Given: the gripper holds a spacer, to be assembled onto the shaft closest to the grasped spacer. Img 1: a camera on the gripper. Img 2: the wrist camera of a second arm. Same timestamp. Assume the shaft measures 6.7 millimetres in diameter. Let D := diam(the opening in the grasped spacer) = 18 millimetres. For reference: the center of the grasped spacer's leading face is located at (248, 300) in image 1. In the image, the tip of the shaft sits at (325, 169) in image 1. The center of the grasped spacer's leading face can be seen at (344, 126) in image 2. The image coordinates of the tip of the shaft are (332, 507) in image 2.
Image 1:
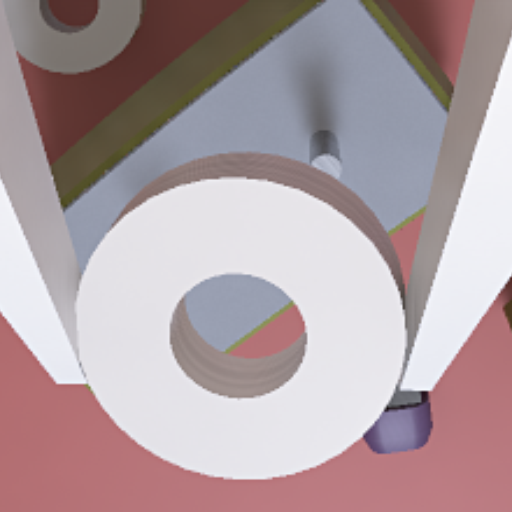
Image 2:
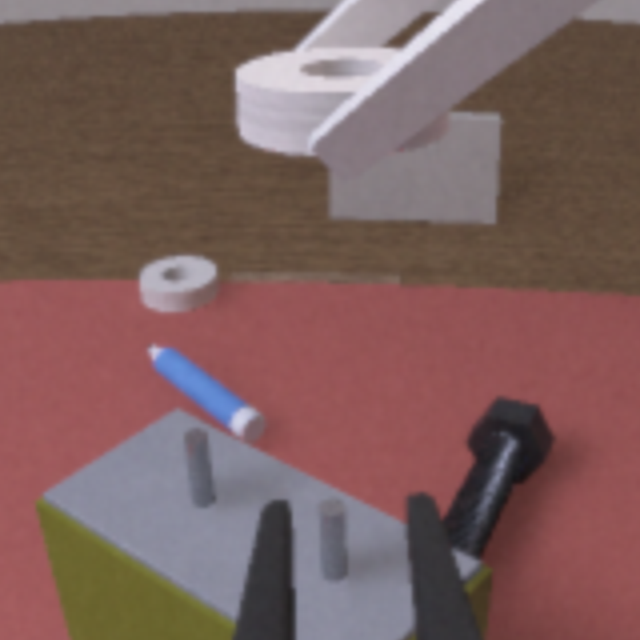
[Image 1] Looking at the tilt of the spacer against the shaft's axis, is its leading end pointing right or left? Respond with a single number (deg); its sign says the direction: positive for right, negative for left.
4
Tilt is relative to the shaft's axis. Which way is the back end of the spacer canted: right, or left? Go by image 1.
It's canted left.
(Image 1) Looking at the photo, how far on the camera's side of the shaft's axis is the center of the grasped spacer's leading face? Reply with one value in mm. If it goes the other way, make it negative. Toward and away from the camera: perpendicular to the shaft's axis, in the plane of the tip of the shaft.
7
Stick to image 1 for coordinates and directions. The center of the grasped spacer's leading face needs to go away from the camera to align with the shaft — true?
yes
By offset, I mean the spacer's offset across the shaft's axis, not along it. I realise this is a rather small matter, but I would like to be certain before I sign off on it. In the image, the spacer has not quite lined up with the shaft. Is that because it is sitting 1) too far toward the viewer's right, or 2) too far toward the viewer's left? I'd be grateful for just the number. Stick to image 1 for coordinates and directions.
2
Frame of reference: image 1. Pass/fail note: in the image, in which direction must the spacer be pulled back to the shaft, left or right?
Right
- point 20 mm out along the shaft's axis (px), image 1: (327, 197)
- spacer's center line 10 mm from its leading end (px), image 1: (240, 329)
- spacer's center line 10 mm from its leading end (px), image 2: (343, 80)
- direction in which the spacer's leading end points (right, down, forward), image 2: [0.02, 0.83, 0.56]
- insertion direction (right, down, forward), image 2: [0.01, 0.78, 0.62]
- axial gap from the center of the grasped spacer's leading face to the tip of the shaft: 90 mm
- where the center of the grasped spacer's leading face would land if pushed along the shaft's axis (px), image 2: (349, 471)
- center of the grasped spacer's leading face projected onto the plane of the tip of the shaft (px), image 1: (265, 138)
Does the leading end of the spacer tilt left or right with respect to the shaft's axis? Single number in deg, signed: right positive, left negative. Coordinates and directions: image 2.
0
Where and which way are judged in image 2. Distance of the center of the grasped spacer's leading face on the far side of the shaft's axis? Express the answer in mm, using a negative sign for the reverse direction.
14
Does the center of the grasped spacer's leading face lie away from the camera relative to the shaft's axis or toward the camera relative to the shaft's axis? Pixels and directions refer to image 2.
away
